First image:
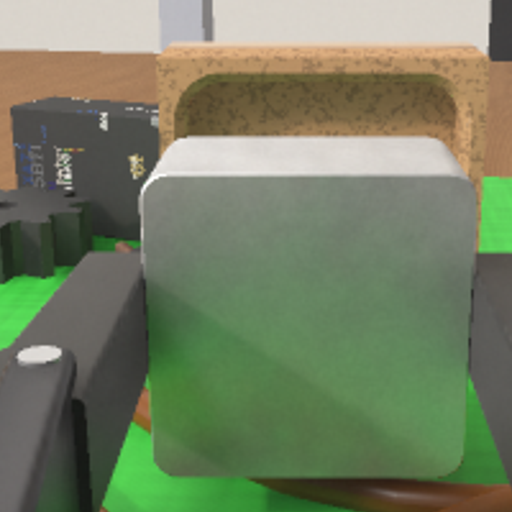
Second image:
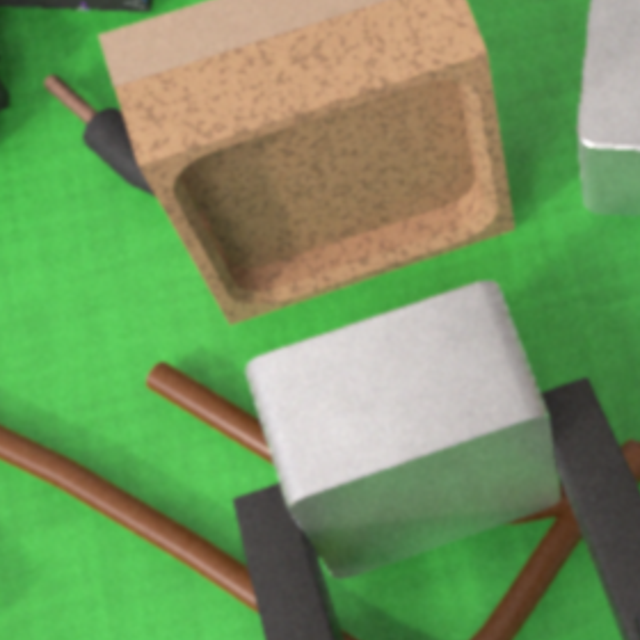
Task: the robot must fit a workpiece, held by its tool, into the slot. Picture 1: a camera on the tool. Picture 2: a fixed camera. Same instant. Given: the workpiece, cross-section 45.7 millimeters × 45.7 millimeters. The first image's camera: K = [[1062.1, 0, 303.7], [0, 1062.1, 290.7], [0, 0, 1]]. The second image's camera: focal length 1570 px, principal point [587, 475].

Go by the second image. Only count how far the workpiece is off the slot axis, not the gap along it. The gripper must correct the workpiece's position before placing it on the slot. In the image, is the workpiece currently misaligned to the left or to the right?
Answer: To the left
